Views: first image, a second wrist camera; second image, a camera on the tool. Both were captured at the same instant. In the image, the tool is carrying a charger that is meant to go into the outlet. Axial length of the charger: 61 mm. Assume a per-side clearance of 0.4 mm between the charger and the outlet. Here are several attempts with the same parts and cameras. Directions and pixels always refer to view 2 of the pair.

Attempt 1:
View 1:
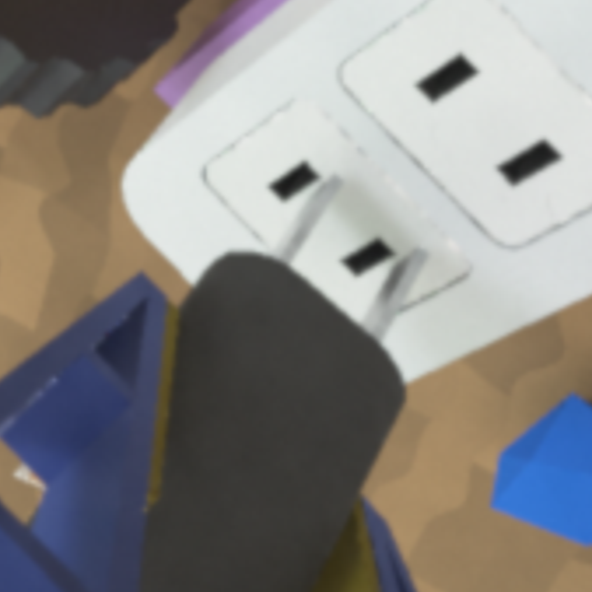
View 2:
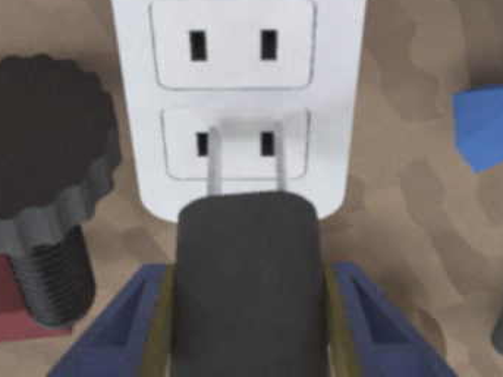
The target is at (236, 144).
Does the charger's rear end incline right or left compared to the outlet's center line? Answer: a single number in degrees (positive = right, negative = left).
0
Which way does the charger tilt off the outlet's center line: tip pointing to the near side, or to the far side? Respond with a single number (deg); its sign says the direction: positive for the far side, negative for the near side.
-7
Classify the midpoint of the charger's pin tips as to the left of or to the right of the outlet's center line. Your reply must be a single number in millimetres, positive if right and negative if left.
2.3
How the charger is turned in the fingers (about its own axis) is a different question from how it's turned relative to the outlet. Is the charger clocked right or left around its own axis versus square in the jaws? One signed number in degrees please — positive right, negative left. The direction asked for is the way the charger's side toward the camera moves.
-8
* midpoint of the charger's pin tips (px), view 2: (247, 130)

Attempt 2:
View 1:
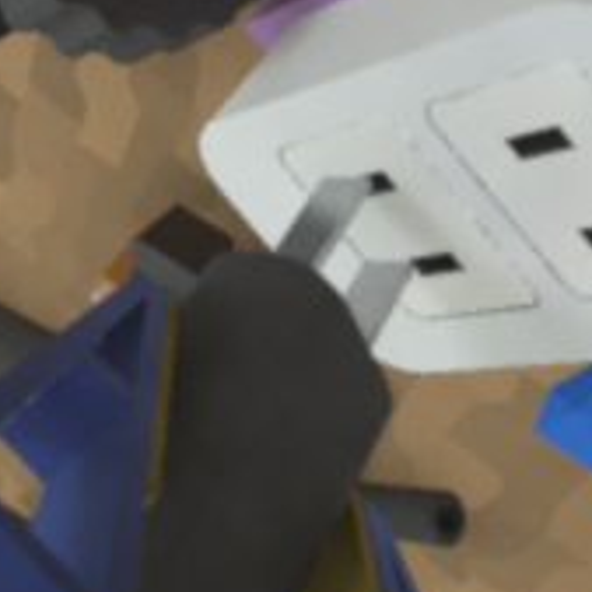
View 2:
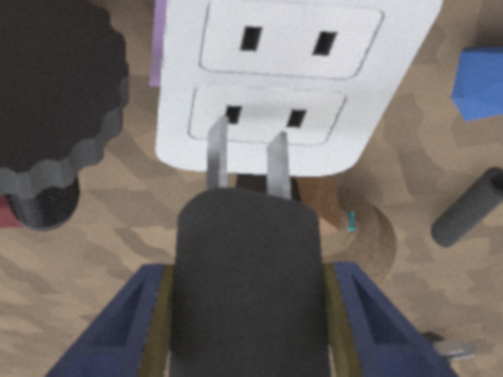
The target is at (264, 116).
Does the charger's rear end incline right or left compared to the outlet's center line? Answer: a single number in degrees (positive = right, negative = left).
0
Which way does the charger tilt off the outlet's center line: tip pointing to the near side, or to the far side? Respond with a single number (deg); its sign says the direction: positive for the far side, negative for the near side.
7
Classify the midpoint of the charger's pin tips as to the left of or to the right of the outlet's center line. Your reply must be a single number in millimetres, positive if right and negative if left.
-3.4
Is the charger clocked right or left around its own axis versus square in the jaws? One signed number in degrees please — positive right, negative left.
25
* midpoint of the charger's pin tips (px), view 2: (247, 130)

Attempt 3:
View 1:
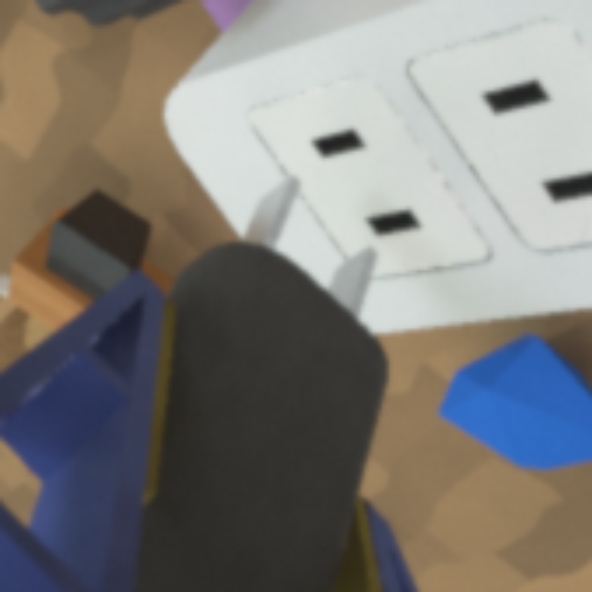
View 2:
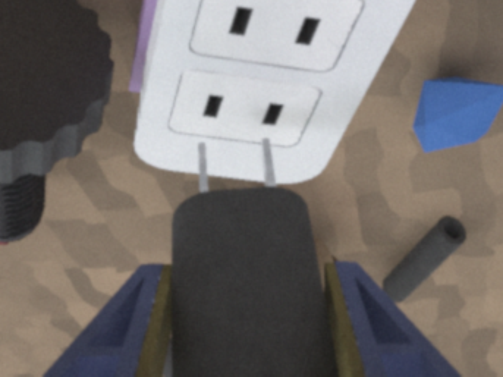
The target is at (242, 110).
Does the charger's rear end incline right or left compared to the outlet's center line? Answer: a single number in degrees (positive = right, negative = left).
5
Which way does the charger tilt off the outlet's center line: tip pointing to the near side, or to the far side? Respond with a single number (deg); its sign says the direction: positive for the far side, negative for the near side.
14
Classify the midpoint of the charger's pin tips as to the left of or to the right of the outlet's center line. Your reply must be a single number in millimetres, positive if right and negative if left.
-1.7
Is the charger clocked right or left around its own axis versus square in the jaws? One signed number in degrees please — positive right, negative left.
0
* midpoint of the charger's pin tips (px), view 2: (233, 150)

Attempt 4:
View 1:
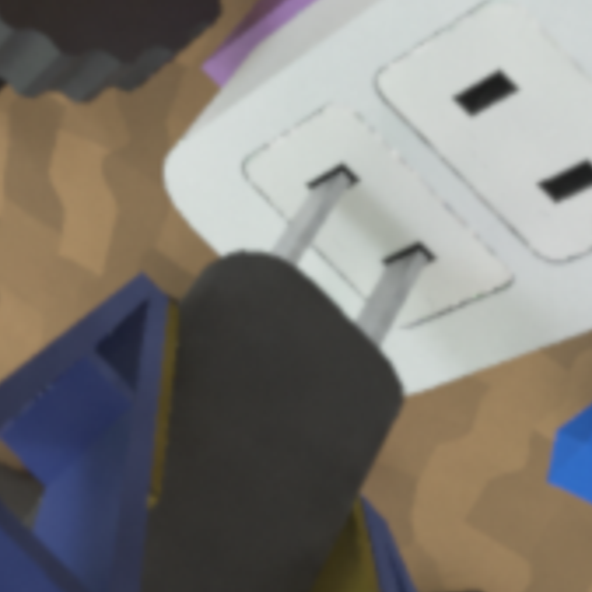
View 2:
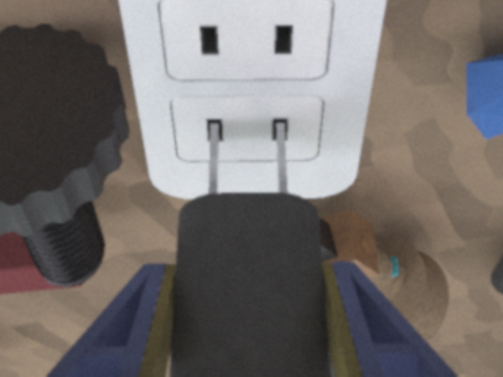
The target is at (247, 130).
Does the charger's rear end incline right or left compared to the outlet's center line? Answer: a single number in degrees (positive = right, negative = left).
0
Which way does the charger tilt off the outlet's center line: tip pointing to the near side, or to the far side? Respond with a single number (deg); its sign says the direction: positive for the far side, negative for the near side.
0
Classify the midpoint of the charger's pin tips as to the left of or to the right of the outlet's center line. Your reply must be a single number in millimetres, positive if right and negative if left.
0.0
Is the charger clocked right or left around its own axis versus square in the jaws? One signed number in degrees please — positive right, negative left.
0
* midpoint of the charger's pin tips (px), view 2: (247, 130)

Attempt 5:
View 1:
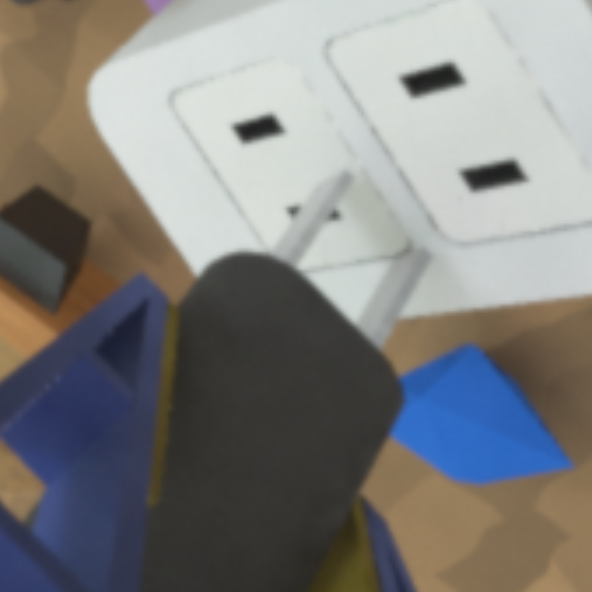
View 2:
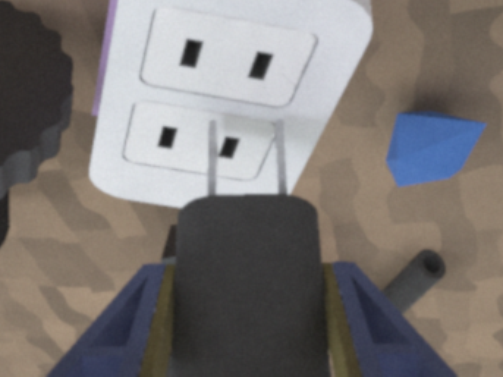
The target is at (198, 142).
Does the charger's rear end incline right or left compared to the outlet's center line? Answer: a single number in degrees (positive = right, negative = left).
4
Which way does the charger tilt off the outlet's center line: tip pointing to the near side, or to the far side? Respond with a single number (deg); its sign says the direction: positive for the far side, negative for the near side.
-4
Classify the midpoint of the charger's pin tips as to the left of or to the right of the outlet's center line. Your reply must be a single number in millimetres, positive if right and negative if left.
9.2
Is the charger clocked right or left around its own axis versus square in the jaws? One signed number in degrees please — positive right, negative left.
0
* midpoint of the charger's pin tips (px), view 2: (246, 127)

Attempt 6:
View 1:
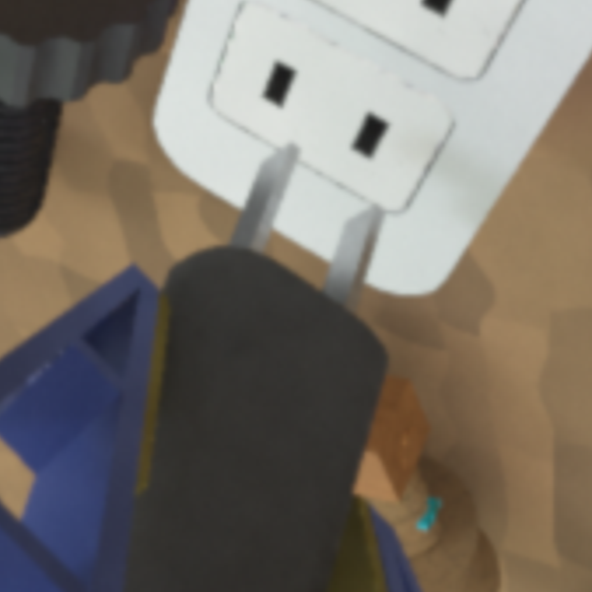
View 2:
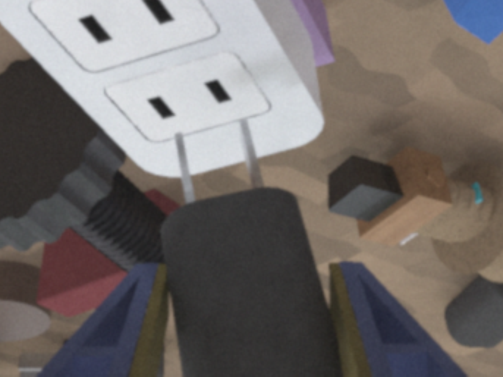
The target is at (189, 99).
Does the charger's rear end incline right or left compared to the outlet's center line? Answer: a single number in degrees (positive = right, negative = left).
9
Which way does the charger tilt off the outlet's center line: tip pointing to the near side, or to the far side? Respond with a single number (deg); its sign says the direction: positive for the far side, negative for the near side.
1
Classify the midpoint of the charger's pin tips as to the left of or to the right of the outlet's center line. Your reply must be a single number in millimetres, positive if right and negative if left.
4.2
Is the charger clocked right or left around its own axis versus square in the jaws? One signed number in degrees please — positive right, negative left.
0
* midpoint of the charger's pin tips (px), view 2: (211, 134)
